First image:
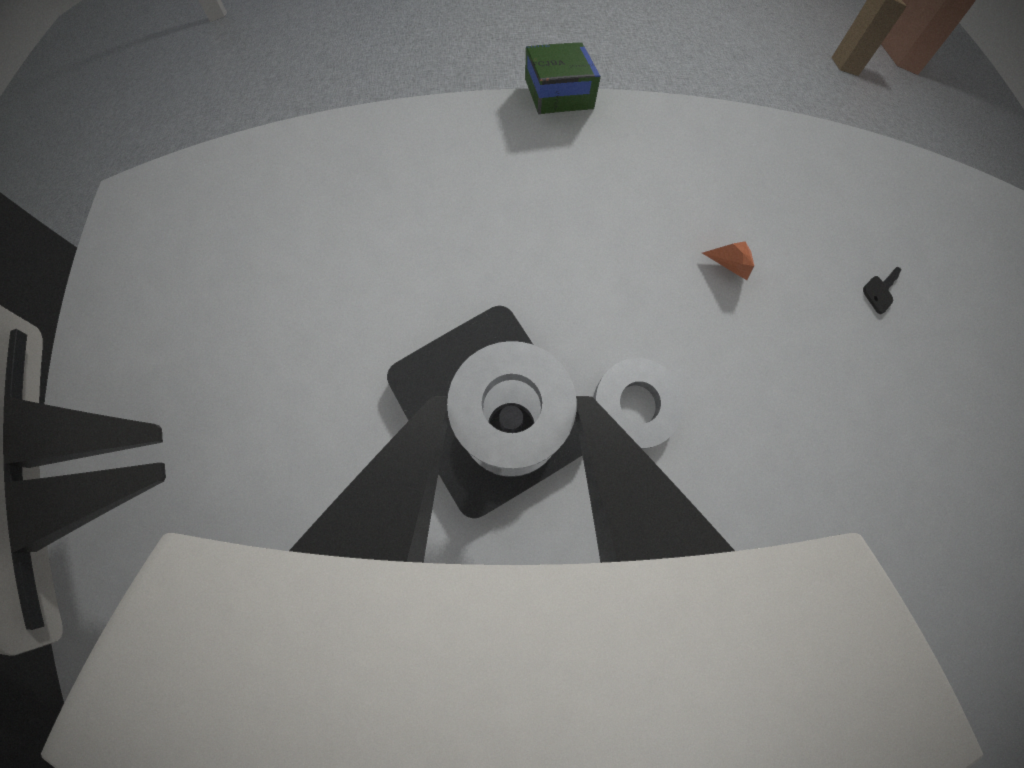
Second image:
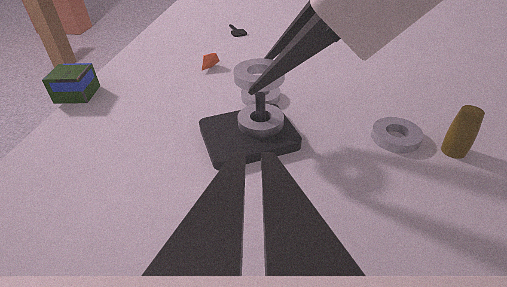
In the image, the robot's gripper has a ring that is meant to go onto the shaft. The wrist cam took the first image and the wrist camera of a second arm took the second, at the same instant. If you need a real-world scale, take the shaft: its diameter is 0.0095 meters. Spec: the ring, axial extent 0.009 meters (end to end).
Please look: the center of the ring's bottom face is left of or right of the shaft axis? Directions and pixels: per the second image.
left
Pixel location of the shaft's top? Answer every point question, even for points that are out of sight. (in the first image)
(511, 417)
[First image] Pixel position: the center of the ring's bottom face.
(512, 407)
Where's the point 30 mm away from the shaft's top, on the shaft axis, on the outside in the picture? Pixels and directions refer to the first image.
(511, 402)
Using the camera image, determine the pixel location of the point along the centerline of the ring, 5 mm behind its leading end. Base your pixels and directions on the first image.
(511, 405)
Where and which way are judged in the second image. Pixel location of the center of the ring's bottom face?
(259, 78)
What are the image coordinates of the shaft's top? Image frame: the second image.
(260, 94)
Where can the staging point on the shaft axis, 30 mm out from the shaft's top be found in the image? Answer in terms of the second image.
(259, 64)
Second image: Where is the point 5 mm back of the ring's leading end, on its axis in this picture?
(259, 73)
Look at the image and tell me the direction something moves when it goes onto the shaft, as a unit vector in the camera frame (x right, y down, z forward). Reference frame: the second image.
[0.03, 0.77, 0.64]
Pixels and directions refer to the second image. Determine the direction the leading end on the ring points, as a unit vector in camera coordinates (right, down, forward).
[0.03, 0.77, 0.64]
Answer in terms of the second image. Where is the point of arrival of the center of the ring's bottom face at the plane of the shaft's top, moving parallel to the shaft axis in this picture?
(259, 94)
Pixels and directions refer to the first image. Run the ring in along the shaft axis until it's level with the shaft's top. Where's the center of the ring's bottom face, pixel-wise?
(512, 415)
